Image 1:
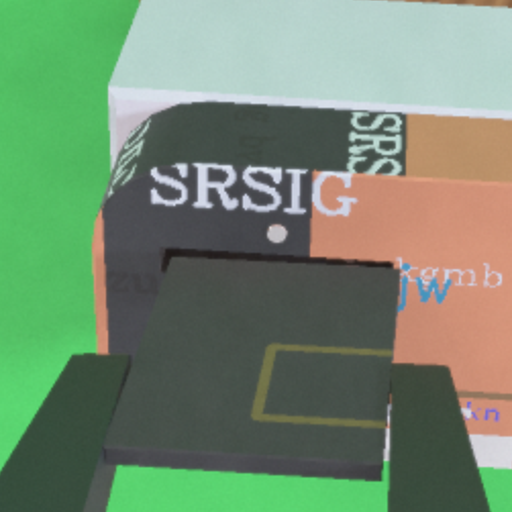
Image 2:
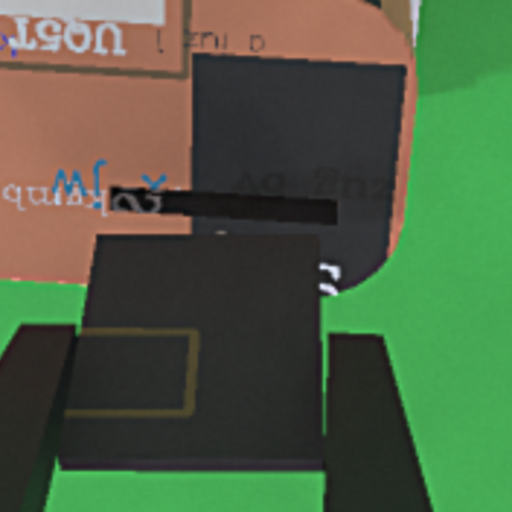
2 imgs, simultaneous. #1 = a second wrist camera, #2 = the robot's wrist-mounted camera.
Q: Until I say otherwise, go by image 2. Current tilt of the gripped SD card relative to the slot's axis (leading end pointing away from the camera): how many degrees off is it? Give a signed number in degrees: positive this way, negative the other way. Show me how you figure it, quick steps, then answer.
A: If it were straight, the gripped SD card would be seen about 35° from end-on
It's seen about 39° from end-on
Its tail end leans 39 - 35 = 4° away from the camera, so its leading end points towards the camera
Final answer: -4
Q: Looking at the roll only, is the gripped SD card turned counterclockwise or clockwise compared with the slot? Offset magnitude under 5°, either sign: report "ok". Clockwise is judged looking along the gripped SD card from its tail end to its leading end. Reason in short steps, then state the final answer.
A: Across its leading end, its midline runs from [97, 239] to [318, 240]
Matched to the slot, that would run from [97, 236] to [318, 244]
So it's rolled about 2° counterclockwise
Final answer: ok
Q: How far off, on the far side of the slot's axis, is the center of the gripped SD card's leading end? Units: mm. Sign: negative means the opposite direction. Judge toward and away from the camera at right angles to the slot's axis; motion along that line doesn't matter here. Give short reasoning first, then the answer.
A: Image 2: leading end at [208, 240], slot at [223, 205]
Image 1: leading end at [285, 270], slot at [276, 267]
Let g be the gap along the axis, d the offset away from image 2's camera, and s the offset to the right in image 2
s ≈ -1.0 mm
In image 2 it looks 3.9 mm out along the axis: 0.56 g + 0.83 d = 3.9
In image 1 it looks 0.2 mm out along the axis: 0.58 g - 0.82 d = 0.2
Solving: g = 3.6 mm, d = 2.3 mm
Final answer: 2.3
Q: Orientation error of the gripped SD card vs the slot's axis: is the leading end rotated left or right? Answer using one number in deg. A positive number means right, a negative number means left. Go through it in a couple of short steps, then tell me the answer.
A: Leading end at [208, 240]
30 mm back along its center line: [192, 448]
If it were straight, that would be at [178, 432]
The difference has a component of 16.3 px right
At about 11.04 px/mm, that's 16.3 / 11.04 = 1.5 mm
Its tail end leans asin(1.5 / 30) = 3° that way, so its leading end points left
Final answer: -3
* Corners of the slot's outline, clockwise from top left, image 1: [158, 247], [394, 261], [392, 287], [159, 272]
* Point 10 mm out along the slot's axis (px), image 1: [267, 323]
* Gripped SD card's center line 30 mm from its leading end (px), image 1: [244, 450]
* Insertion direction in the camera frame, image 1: [0.05, -0.51, 0.86]
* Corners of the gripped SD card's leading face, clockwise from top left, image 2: [97, 232], [319, 233], [318, 248], [98, 247]
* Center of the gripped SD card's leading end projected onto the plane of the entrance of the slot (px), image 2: [211, 221]
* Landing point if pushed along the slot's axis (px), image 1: [288, 250]
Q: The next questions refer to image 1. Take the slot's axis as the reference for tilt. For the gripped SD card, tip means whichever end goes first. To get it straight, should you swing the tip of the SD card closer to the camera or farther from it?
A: closer
